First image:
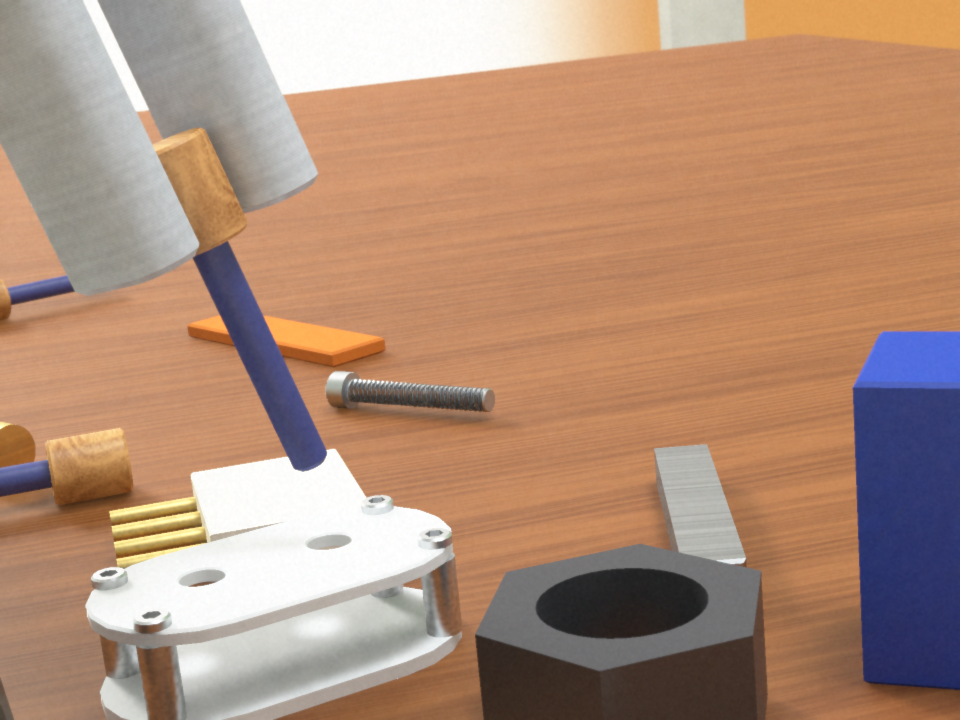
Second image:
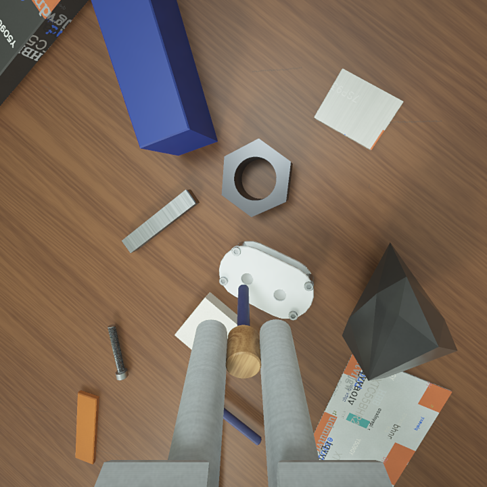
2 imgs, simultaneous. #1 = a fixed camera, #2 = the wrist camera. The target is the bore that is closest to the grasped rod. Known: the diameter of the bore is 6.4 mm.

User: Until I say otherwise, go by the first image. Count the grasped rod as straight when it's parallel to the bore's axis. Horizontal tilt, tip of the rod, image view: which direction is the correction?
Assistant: Left
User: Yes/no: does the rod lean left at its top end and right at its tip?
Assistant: yes
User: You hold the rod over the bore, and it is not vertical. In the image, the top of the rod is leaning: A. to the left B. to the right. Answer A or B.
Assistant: A
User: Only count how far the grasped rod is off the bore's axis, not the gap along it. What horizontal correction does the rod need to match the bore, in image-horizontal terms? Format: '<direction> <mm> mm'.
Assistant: right 1.0 mm
